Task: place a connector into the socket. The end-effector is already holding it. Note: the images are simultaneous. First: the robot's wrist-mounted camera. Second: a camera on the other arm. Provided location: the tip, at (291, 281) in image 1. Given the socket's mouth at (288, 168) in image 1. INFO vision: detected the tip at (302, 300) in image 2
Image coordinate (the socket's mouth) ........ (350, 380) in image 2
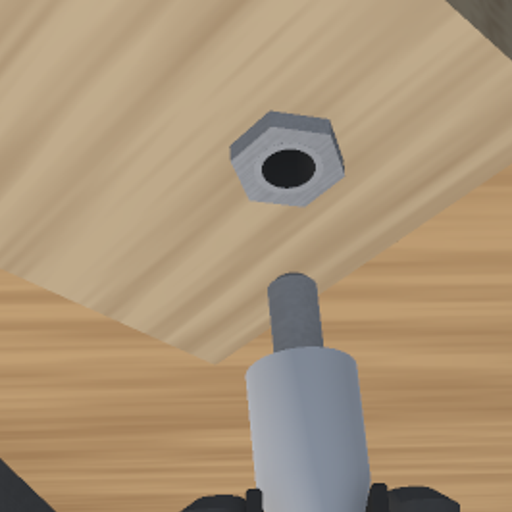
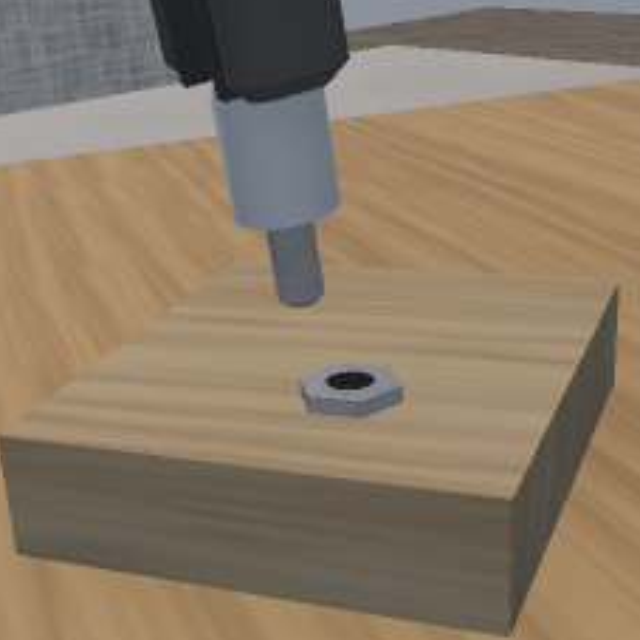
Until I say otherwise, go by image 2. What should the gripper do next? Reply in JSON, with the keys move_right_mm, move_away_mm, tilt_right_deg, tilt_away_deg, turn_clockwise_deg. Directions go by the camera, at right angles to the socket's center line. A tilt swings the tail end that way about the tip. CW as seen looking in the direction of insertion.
{"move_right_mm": 5.1, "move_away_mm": 1.7, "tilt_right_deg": 6, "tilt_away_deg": 5, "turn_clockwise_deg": 0}
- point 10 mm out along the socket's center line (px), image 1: (294, 242)
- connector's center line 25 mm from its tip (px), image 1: (314, 494)
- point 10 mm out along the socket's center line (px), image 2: (346, 300)
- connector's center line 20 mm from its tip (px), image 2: (272, 129)
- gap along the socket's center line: 10.9 mm
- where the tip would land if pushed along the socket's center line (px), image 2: (307, 388)
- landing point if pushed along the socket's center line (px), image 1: (285, 203)
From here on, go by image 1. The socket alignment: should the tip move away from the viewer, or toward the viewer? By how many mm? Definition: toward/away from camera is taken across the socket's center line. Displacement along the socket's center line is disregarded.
toward, 5.4 mm
